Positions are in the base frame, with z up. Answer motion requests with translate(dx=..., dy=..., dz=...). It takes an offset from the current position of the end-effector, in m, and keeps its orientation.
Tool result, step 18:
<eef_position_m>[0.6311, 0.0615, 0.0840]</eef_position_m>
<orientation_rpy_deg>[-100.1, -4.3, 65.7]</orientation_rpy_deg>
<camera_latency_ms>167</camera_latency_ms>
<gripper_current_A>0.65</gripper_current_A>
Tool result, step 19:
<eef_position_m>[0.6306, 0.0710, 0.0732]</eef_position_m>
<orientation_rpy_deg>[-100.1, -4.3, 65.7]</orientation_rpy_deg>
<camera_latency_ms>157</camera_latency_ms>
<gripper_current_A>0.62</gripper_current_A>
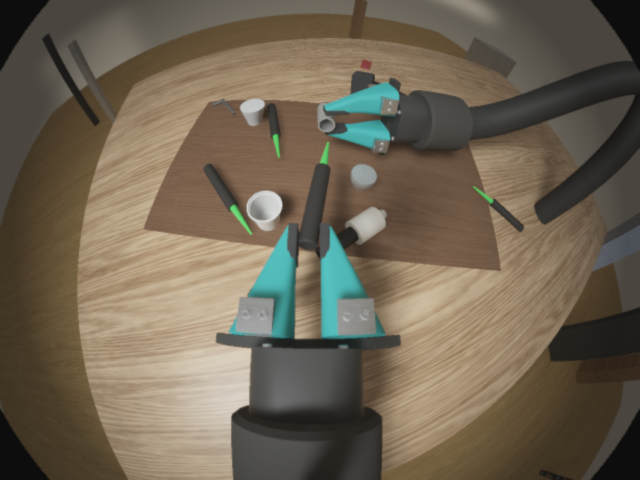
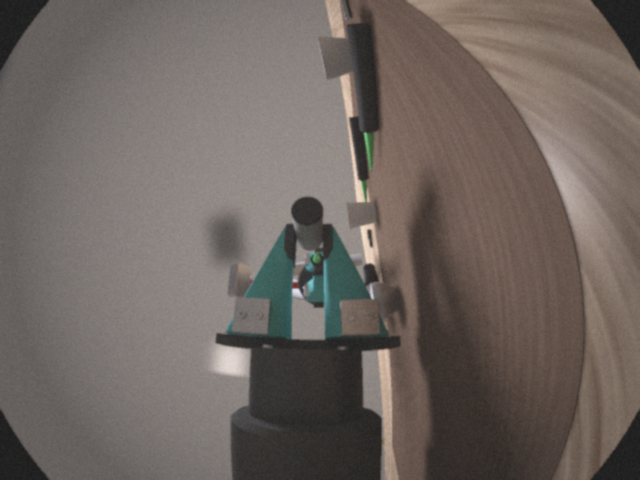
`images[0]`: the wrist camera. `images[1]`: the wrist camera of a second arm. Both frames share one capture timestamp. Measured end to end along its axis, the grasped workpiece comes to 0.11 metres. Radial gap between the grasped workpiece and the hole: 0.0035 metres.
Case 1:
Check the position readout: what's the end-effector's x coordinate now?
0.6306 m
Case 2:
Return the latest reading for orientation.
[-100.1, -4.3, 65.7]
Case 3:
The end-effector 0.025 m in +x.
translate(dx=0.0250, dy=0.0000, dz=0.0000)
